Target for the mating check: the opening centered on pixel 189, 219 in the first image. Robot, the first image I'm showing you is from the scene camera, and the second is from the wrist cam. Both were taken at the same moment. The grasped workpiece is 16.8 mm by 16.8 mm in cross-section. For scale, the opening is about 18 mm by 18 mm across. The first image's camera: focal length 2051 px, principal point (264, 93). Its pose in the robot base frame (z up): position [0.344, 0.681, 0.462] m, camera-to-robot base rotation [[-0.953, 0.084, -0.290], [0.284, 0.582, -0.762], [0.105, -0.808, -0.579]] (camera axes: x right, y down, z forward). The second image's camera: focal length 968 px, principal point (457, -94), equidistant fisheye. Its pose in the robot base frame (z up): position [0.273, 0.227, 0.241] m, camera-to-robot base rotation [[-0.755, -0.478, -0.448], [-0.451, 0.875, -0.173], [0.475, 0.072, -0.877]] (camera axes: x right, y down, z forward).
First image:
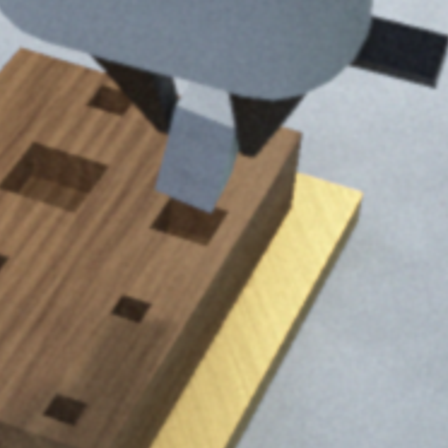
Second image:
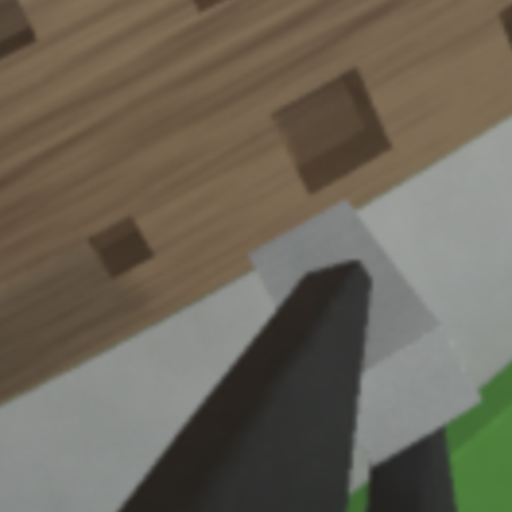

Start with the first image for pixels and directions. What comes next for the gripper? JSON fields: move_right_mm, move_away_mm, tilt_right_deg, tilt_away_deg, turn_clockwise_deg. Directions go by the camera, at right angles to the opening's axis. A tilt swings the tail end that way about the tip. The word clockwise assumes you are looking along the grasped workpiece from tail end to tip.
{"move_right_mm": 0.0, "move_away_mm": 17.8, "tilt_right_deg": -6, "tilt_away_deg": 7, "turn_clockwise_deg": 2}
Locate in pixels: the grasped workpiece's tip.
(193, 182)
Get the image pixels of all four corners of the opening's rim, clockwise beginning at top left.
(172, 193), (229, 211), (206, 246), (148, 228)
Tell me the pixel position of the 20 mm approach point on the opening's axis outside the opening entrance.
(195, 165)
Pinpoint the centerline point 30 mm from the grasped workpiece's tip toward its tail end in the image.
(214, 105)
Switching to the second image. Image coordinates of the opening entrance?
(332, 131)
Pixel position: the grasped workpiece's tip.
(318, 264)
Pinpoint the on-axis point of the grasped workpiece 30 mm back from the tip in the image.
(398, 387)
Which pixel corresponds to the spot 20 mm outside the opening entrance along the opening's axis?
(377, 166)
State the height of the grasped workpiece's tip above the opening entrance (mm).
27.7 mm
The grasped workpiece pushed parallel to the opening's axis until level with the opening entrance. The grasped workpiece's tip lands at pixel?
(263, 202)
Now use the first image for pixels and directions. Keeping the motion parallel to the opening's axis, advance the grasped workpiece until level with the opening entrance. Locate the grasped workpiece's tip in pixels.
(185, 259)
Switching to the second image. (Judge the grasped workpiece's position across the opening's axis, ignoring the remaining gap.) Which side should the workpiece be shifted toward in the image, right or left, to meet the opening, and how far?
Right, 13.5 mm
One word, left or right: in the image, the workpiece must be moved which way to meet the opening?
right
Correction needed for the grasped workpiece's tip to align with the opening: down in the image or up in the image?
up
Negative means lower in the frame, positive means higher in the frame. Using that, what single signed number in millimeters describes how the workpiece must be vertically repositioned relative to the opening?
+11.5 mm
